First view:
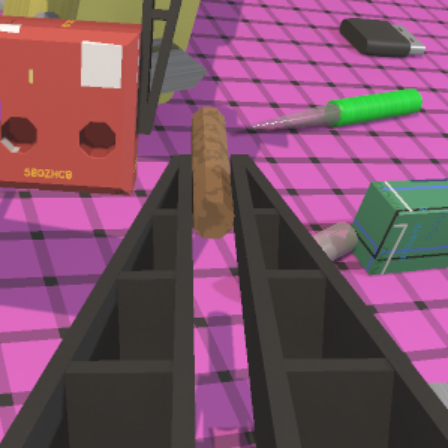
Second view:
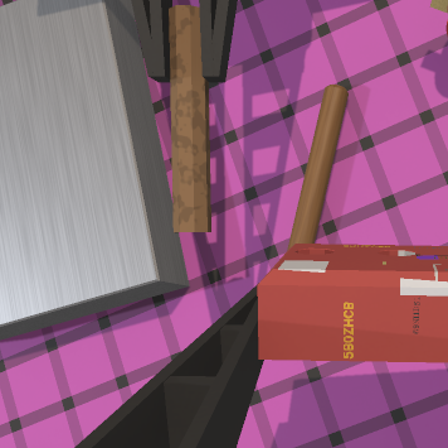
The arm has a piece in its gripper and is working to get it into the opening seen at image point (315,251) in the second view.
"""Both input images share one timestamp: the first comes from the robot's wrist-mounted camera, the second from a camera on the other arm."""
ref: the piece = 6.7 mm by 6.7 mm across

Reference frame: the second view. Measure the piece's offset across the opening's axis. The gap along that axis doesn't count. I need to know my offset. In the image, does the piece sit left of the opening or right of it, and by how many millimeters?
Left of it, 24 mm
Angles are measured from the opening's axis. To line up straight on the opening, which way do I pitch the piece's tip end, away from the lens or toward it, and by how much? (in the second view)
Away from the lens, 8°
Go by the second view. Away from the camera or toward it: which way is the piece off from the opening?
toward
